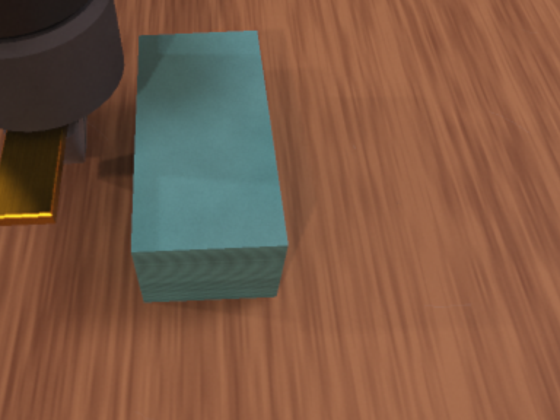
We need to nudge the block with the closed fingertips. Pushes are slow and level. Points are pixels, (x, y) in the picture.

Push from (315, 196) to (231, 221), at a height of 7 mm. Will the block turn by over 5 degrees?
Yes

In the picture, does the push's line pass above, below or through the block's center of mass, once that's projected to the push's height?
Below it

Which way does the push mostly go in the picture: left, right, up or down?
left
